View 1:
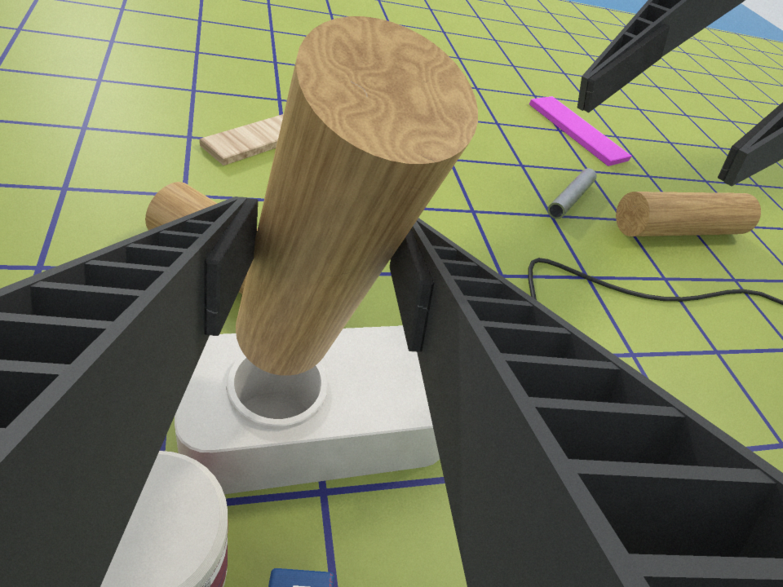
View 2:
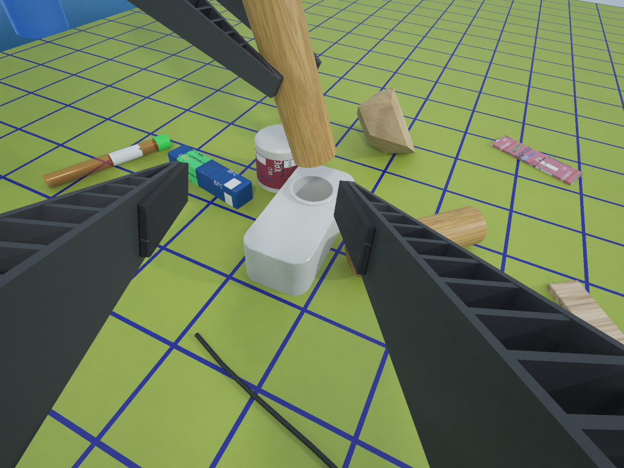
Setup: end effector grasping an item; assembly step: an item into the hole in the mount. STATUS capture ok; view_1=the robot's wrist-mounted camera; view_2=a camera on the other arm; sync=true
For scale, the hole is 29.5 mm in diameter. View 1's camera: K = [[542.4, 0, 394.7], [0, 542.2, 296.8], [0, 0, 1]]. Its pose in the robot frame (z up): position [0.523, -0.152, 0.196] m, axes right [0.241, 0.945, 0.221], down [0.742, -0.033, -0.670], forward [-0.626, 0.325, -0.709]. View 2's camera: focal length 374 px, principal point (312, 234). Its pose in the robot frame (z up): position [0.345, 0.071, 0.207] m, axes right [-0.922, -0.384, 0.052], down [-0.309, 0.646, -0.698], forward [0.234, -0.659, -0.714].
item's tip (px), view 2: (315, 155)
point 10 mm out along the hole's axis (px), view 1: (280, 364)
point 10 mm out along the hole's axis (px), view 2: (313, 177)
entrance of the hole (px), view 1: (278, 381)
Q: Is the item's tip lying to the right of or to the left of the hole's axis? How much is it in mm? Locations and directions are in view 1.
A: 0.0 mm
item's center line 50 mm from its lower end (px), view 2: (294, 82)
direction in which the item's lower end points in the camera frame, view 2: [0.24, 0.72, 0.65]
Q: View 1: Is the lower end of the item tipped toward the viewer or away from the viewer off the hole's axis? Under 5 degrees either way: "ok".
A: away
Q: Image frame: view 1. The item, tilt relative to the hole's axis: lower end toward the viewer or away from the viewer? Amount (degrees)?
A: away, 16 degrees
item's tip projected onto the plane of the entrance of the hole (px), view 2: (312, 188)
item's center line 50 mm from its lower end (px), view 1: (320, 249)
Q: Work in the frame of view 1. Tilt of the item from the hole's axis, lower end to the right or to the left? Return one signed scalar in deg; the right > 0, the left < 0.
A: -7
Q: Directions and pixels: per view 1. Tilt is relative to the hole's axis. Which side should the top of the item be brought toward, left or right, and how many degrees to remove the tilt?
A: Left, 7°
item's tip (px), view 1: (284, 329)
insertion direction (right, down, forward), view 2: [-0.05, 0.70, 0.71]
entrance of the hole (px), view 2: (312, 188)
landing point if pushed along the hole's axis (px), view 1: (278, 381)
